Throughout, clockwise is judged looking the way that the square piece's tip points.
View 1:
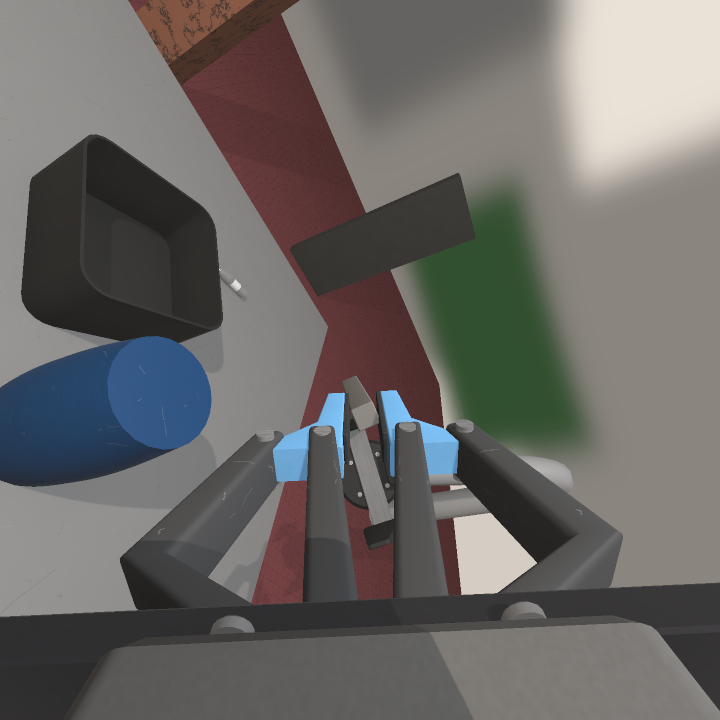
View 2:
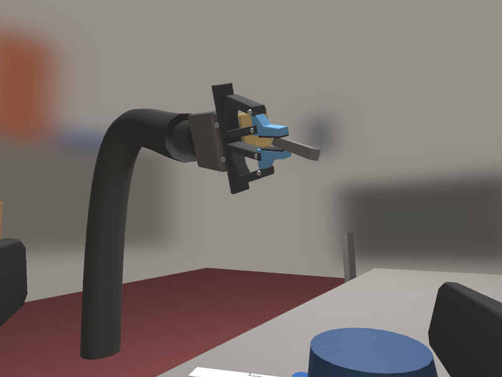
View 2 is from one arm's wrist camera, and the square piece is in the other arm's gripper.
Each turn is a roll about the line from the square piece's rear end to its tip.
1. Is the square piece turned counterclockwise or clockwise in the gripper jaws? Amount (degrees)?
counterclockwise, 20.0°
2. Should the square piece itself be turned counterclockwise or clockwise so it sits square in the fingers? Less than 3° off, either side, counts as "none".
clockwise
